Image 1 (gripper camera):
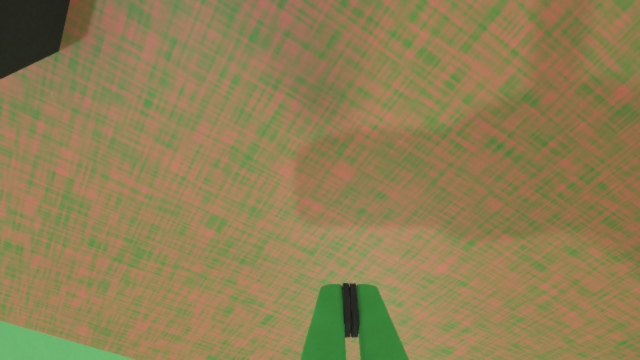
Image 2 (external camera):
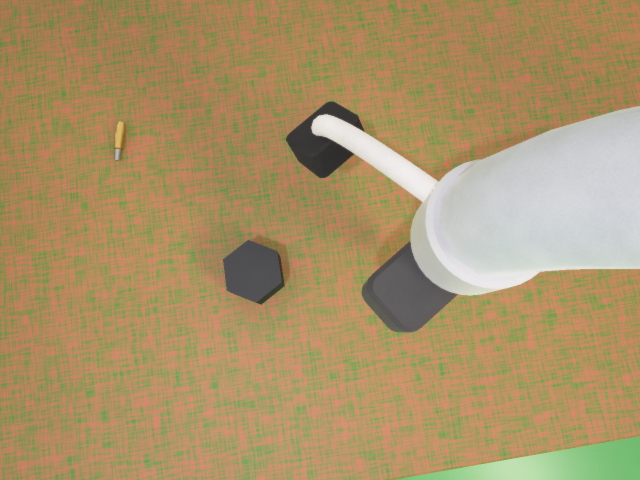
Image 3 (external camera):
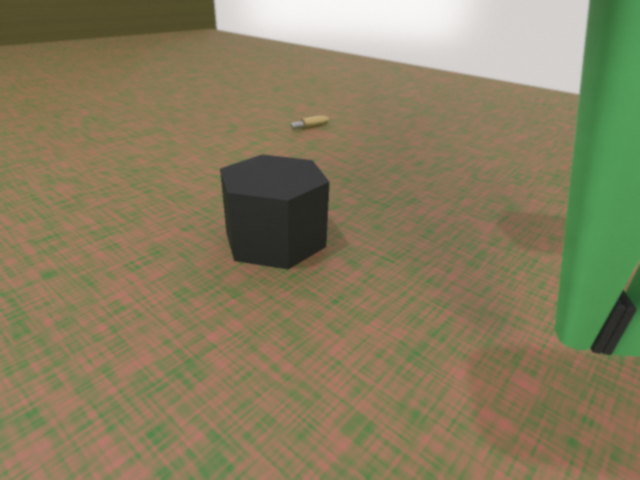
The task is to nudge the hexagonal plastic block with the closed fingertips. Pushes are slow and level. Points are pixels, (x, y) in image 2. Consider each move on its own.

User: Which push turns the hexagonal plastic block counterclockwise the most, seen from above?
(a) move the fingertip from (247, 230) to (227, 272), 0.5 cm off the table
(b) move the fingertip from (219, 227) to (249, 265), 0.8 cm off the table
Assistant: (a)

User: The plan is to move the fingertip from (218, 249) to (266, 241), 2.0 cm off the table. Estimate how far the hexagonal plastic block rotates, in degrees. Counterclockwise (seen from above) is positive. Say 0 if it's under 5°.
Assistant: -22

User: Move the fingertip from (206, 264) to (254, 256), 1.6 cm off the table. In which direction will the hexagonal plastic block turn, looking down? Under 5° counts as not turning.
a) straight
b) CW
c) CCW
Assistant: b

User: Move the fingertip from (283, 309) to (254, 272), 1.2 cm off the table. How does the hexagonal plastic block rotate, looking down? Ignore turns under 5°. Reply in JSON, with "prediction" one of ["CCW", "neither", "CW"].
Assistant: {"prediction": "neither"}

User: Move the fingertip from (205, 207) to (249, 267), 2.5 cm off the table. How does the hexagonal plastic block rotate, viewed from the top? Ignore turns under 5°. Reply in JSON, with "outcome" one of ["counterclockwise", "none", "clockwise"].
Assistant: {"outcome": "none"}

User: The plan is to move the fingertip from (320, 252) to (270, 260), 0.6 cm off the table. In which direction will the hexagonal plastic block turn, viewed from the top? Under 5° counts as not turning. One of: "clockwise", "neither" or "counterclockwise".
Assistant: counterclockwise
